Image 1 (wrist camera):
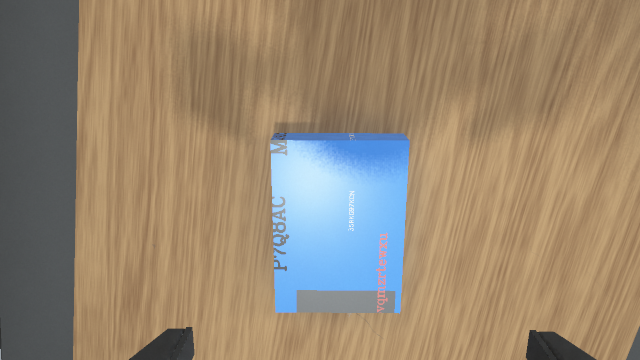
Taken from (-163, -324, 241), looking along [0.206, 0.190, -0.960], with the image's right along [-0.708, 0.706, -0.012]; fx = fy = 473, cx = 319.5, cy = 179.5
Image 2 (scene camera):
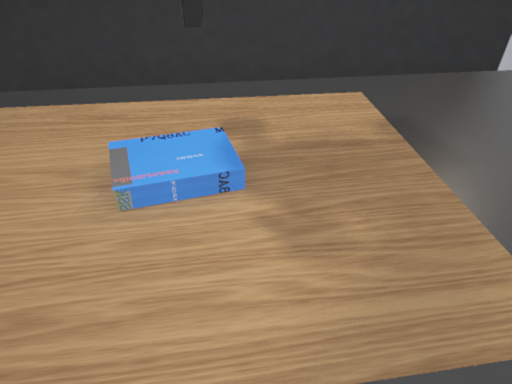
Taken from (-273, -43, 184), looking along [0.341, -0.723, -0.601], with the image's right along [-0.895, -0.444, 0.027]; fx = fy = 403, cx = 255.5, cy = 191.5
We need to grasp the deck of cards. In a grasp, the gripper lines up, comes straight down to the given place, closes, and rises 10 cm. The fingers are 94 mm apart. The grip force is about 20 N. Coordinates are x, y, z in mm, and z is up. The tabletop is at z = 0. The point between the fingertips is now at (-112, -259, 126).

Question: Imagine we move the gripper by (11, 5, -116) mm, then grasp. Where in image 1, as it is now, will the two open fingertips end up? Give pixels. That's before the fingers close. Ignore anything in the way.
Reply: (245, 225) and (425, 226)

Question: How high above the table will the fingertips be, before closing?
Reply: 10 mm

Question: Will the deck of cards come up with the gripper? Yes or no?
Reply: Yes
